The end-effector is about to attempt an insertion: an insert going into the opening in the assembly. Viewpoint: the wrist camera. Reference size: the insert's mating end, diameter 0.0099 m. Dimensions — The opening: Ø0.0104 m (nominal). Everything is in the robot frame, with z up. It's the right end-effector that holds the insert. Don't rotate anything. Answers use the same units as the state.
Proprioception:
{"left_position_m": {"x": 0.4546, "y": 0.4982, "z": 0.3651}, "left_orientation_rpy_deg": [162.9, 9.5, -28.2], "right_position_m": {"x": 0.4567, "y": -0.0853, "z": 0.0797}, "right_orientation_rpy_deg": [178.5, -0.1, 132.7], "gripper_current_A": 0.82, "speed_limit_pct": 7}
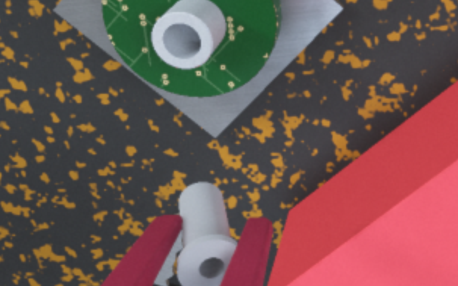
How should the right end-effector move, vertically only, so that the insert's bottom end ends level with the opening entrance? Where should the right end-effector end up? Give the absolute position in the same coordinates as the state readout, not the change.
{"x": 0.4567, "y": -0.0853, "z": 0.0391}
